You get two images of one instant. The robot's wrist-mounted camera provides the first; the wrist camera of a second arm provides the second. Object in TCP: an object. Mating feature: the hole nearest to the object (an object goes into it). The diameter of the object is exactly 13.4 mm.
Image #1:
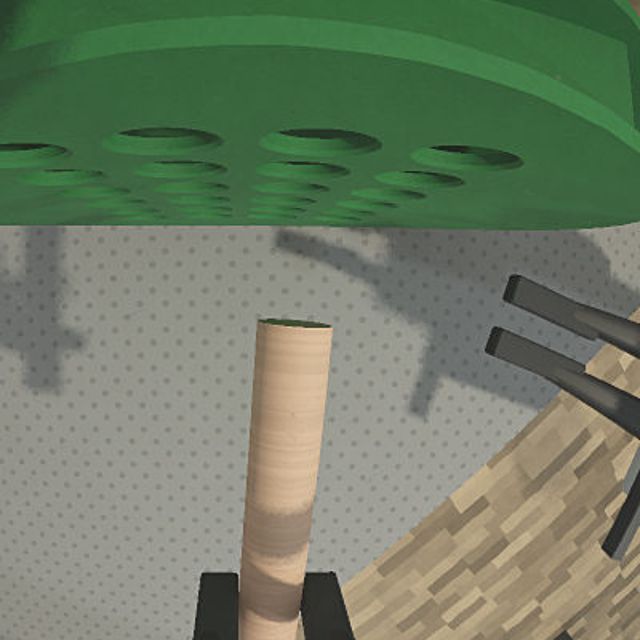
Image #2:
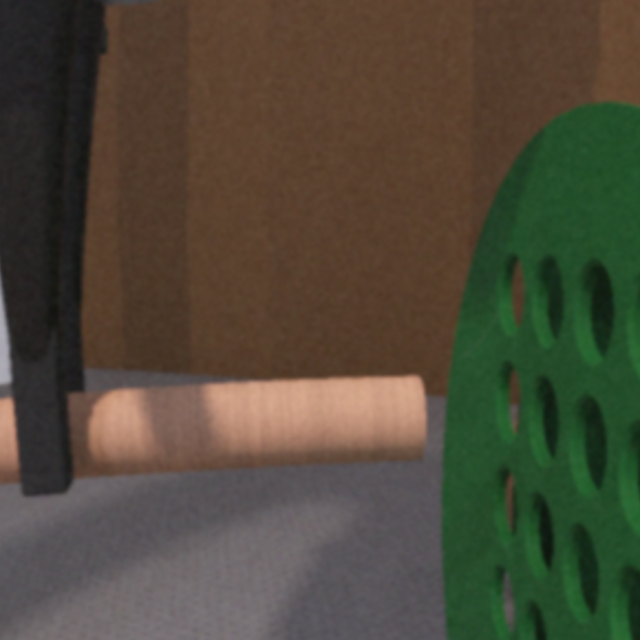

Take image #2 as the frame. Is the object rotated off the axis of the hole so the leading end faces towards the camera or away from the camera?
towards
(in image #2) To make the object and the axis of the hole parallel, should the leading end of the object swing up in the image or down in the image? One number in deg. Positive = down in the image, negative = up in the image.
-1
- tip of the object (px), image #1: (294, 323)
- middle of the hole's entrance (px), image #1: (302, 171)
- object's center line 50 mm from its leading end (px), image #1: (272, 569)
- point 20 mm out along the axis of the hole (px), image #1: (301, 276)
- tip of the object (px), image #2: (418, 418)
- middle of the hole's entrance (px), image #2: (586, 446)
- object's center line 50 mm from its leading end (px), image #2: (102, 434)
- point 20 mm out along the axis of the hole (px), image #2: (470, 450)
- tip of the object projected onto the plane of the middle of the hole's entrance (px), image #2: (584, 414)
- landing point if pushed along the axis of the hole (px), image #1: (297, 165)
